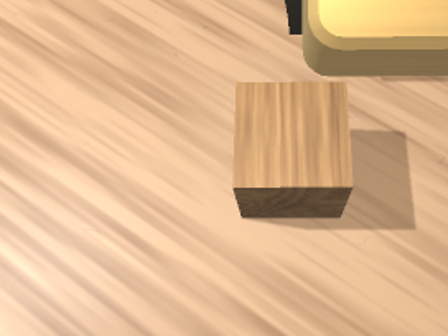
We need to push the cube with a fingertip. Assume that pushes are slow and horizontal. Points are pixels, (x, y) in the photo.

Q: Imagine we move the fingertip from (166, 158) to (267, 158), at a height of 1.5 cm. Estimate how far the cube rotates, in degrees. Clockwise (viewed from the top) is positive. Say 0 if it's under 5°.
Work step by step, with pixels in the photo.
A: In the photo, it goes mostly right.
The center of mass is at (291, 153). Projected to the push's height, it's at (291, 158).
The push's line passes through the center of mass.
Pushing right, through the center of mass, slides it with almost no turn.
Answer: 0
